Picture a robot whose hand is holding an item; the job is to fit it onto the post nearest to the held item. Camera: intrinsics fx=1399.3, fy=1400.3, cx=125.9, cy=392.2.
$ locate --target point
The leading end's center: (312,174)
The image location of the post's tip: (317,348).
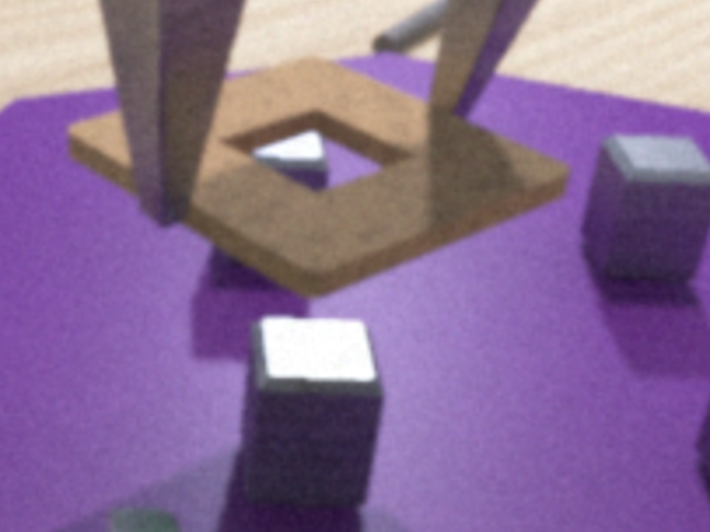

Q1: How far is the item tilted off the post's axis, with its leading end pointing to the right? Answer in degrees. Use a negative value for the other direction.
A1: 0.0
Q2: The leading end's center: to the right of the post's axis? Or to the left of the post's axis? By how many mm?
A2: left, 4.1 mm
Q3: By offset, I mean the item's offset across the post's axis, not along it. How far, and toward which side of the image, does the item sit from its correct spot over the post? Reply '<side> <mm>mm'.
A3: left 4.1mm
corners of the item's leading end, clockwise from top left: (60,153), (314,78), (572,195), (311,304)
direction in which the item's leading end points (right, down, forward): [-0.03, 0.82, 0.57]
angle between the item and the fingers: 8.0°
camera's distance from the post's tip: 23.8 cm
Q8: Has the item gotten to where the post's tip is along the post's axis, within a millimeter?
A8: no
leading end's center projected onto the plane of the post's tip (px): (291,355)
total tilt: 0.0°
